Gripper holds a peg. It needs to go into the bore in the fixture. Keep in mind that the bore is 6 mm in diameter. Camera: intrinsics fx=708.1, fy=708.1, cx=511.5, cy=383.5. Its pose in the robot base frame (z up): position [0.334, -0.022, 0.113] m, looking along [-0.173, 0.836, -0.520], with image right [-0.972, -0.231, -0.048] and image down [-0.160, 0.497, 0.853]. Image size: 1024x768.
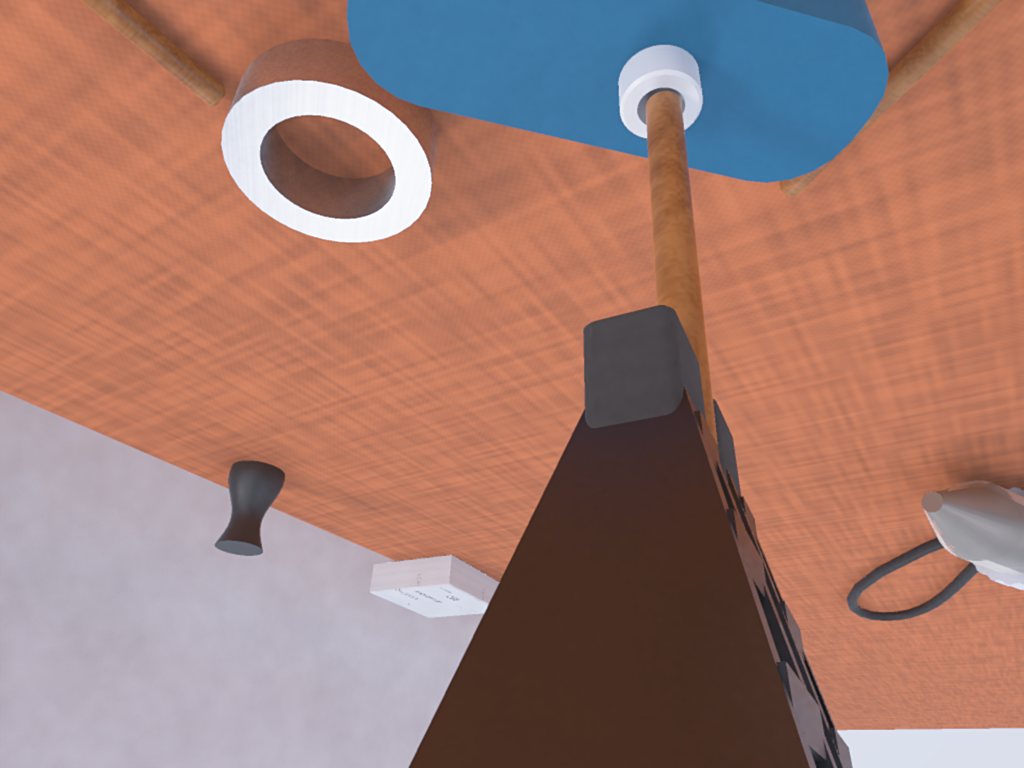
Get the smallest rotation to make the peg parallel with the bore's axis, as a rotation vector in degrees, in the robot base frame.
[-2, -2, 0]

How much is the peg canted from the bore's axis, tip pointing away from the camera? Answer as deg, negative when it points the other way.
+2.3

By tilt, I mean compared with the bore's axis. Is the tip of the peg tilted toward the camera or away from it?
away

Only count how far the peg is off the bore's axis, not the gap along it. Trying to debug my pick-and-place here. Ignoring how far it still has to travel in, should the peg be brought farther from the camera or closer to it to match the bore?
Farther

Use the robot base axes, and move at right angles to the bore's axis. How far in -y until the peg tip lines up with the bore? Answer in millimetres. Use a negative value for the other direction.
-0.7

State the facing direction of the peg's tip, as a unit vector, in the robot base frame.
[-0.03, 0.03, -1.00]

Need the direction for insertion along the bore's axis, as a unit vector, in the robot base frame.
[0.00, 0.00, -1.00]

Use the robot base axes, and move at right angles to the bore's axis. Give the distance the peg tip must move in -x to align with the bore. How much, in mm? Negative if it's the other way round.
0.0

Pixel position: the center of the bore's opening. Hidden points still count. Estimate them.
(661, 108)

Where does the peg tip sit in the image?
(663, 104)

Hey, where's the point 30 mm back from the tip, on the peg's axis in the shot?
(677, 284)

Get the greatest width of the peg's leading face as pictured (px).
28 px

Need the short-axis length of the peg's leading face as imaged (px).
23 px

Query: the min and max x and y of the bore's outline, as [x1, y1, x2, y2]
[637, 87, 685, 127]

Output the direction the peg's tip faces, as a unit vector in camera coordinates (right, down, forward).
[0.07, -0.83, 0.55]

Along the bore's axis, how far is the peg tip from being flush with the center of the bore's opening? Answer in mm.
0.2 mm

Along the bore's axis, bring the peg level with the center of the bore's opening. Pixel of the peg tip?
(663, 103)

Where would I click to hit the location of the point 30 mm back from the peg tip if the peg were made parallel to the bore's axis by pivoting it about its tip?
(681, 292)

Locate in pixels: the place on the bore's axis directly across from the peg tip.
(661, 109)
